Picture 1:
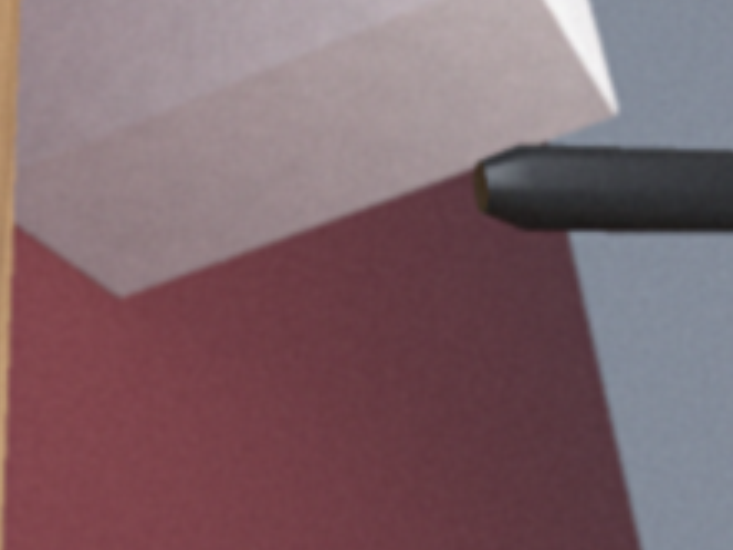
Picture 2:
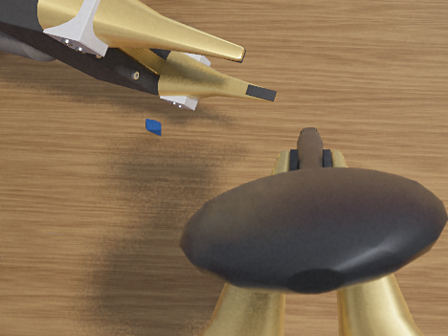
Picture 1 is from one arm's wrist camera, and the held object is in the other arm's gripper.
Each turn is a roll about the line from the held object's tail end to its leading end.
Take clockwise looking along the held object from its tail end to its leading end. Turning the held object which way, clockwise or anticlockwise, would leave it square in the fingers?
clockwise
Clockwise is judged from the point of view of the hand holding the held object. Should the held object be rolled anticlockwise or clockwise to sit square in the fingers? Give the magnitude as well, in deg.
clockwise, 6°
